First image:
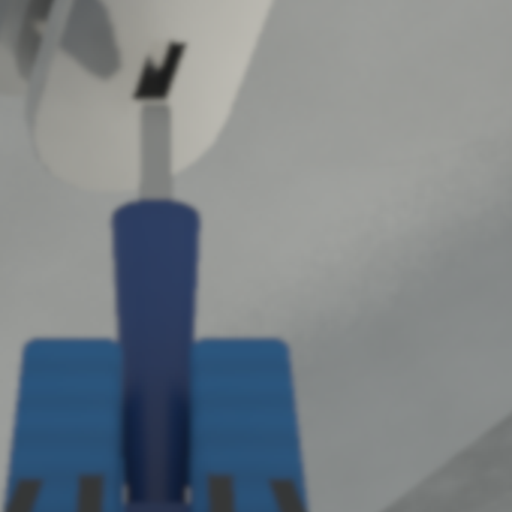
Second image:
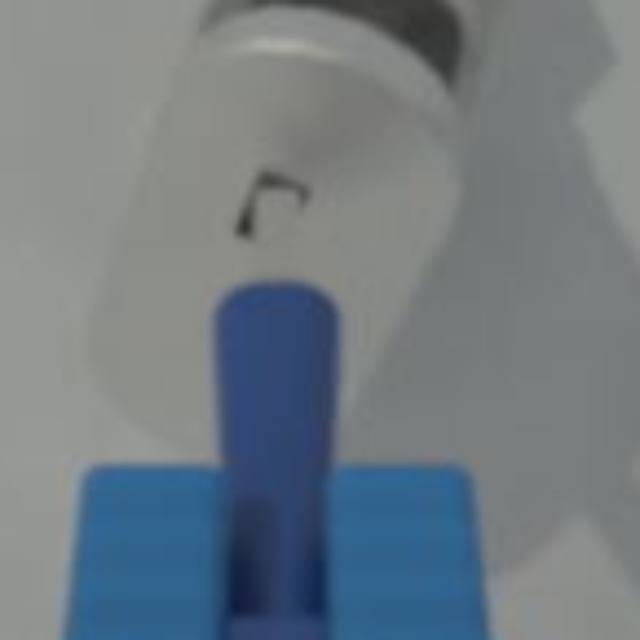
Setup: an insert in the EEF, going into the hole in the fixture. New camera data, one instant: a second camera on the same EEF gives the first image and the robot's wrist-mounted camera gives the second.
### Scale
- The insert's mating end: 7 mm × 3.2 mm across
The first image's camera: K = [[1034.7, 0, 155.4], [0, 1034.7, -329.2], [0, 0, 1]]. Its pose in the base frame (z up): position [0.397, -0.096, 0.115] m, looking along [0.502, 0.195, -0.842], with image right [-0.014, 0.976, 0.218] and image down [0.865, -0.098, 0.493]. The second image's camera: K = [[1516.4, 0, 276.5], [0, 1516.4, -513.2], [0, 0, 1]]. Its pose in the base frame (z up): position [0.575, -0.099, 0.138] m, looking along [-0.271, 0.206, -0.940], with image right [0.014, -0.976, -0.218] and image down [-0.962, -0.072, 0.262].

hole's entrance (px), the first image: (159, 71)
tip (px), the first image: (155, 121)
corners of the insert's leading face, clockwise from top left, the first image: (143, 103), (168, 103), (168, 137), (143, 137)
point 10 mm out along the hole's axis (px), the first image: (186, 143)
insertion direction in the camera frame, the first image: [-0.26, -0.37, 0.89]
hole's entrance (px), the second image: (271, 211)
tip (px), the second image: (277, 224)
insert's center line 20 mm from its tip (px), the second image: (277, 456)
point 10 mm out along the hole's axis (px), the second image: (235, 325)
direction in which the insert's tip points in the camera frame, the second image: [0.00, -0.23, 0.97]
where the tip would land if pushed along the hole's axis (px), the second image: (289, 185)
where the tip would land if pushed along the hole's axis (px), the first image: (147, 95)
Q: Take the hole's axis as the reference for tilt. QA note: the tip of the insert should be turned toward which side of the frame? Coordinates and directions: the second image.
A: Right
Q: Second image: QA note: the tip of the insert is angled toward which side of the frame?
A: Left
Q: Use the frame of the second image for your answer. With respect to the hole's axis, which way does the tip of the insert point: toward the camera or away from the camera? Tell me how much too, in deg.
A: 13° away
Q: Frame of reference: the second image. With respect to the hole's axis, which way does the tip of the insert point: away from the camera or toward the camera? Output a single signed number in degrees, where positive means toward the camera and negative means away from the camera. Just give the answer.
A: -13
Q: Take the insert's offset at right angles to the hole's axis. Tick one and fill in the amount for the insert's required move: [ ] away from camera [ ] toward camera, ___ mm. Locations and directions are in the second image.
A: Away from camera, 3.3 mm
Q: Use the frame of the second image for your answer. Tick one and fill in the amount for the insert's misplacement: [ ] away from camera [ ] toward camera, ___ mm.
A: Toward camera, 3.3 mm
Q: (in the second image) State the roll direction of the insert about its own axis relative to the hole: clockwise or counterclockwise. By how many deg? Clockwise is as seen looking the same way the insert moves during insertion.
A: 18° counterclockwise
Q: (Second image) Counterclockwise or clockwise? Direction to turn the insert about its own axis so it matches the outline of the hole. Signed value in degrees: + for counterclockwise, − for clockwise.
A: -18
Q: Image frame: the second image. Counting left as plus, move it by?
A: 0.6 mm
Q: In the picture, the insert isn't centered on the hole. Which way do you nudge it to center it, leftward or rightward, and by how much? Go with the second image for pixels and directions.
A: Leftward, 0.6 mm
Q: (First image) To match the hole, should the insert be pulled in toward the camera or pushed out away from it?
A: Pulled in
